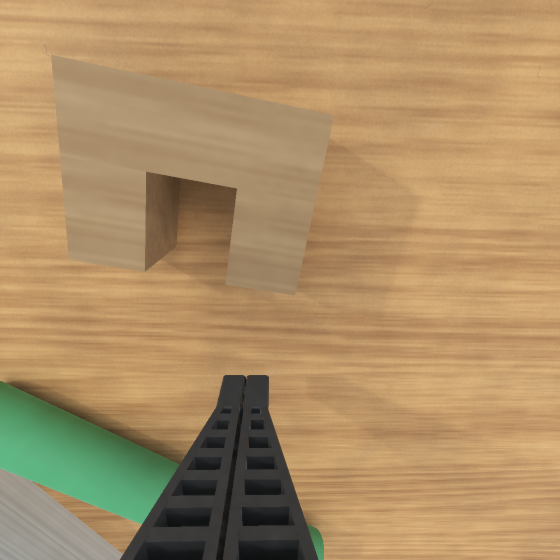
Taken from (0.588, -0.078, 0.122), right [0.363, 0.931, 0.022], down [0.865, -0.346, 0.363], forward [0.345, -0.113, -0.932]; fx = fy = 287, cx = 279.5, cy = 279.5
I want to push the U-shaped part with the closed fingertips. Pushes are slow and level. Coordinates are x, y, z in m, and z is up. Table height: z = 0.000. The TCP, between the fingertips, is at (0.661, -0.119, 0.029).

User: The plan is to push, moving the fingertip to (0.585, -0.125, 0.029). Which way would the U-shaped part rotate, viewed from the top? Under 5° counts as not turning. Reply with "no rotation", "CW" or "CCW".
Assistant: CW
